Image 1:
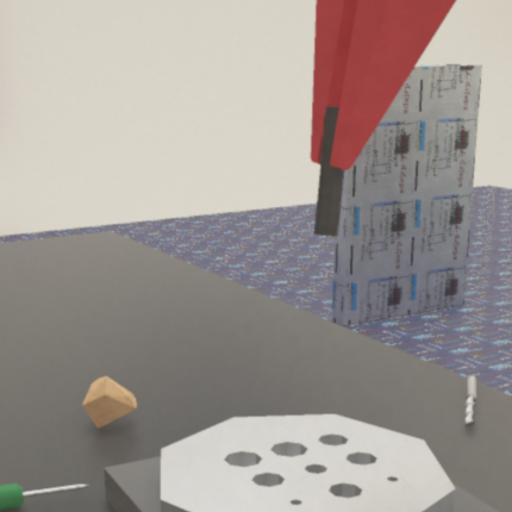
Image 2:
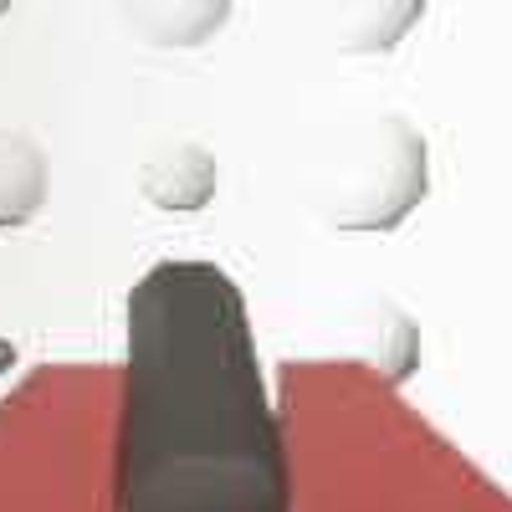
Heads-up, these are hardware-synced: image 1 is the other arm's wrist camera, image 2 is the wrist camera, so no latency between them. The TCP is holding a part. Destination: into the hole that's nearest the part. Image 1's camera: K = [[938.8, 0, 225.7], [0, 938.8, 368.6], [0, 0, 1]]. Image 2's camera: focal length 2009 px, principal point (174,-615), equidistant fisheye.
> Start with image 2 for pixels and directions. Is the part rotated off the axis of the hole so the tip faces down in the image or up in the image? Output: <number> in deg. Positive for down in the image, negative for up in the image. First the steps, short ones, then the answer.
Tip at (185,313)
30 mm back along its center line: (201,460)
If it were straight, that would be at (182,401)
The difference has a component of 59.5 px down in the image
At about 19.22 px/mm, that's 59.5 / 19.22 = 3.1 mm
Its rear end leans asin(3.1 / 30) = 6° that way, so its tip points up in the image
Answer: -6
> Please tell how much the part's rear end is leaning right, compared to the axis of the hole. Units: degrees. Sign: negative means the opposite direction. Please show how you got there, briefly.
Tip at (185,313)
30 mm back along its center line: (201,460)
If it were straight, that would be at (182,401)
The difference has a component of 18.3 px right
At about 20.56 px/mm, that's 18.3 / 20.56 = 0.9 mm
Its rear end leans asin(0.9 / 30) = 2° that way, so its tip points left
Answer: 2
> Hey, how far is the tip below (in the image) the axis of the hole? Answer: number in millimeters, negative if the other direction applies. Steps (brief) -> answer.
Tip at (185,313), hole at (181,176)
Gap along the axis ≈ 83.4 mm
Pushed straight in, it lands at (188,196)
Its miss has a component of 19.9 px down in the image
Scale that way ≈ 9.35 px/mm
Offset = 19.9 / 9.35 = 2.1 mm
Answer: 2.1
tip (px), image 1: (325,234)
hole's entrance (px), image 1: (315,468)
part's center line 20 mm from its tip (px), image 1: (332,172)
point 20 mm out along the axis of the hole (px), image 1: (317,416)
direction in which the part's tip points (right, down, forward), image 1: [-0.07, 0.96, 0.26]
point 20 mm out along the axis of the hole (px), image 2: (180,193)
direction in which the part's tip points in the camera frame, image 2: [-0.02, 0.21, 0.98]
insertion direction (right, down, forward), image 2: [0.01, 0.31, 0.95]
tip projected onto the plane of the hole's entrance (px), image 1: (320,466)
